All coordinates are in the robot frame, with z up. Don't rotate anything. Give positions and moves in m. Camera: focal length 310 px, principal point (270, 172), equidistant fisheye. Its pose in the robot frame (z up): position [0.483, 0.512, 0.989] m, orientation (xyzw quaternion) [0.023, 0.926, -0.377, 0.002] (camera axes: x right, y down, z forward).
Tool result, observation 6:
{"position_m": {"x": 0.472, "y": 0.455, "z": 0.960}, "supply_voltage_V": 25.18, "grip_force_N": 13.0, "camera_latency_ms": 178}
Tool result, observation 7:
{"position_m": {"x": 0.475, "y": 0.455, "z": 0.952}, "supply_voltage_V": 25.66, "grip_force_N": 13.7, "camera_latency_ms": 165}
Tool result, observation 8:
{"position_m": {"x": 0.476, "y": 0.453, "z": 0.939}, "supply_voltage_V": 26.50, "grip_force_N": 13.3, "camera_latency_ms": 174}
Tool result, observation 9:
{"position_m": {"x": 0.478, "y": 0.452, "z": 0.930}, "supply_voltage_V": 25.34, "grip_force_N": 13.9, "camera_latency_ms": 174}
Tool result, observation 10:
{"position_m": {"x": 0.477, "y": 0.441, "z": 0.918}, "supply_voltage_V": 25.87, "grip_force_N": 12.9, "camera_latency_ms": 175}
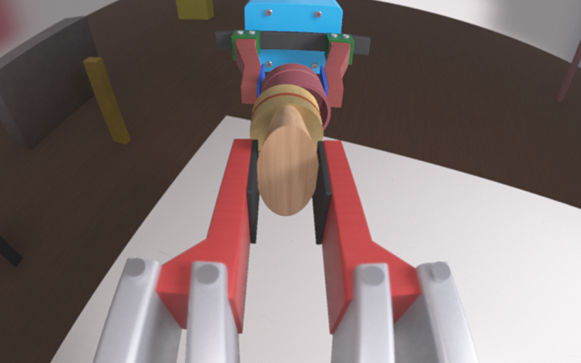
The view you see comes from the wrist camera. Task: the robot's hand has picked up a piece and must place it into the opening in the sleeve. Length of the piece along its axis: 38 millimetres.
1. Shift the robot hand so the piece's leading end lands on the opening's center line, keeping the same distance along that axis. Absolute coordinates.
{"x": 0.472, "y": 0.441, "z": 0.914}
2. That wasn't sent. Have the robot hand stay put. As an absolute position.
{"x": 0.477, "y": 0.441, "z": 0.918}
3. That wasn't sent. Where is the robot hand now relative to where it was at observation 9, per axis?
{"x": -0.001, "y": -0.011, "z": -0.012}
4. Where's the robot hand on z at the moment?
0.918 m
